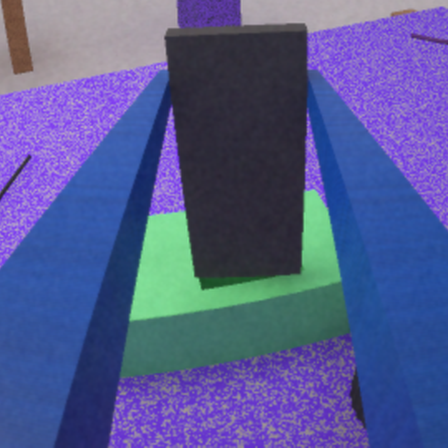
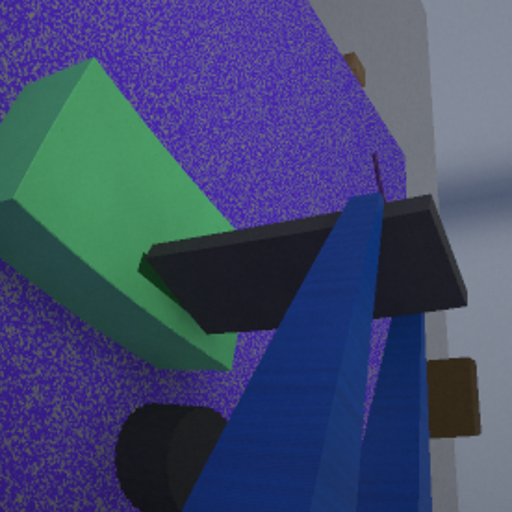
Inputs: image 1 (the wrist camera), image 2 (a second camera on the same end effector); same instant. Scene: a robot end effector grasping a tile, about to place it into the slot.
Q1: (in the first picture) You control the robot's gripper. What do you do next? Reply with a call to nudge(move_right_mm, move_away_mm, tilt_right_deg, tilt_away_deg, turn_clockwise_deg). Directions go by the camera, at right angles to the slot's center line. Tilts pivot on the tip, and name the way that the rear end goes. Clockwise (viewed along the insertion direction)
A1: nudge(1.5, 1.9, 2, -1, -14)
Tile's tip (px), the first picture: (247, 271)
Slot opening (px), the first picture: (251, 274)
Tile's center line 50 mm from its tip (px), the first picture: (242, 161)
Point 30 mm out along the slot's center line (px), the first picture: (252, 215)
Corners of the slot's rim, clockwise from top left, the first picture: (198, 276), (298, 257), (305, 270), (201, 290)
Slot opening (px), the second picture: (175, 291)
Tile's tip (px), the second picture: (179, 291)
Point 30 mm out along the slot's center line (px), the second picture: (247, 286)
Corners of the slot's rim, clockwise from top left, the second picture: (143, 252), (208, 308), (204, 325), (137, 271)
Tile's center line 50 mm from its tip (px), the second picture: (308, 276)
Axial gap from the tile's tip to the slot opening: 3.8 mm
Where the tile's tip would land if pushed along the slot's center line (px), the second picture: (171, 292)
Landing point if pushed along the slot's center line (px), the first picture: (247, 277)
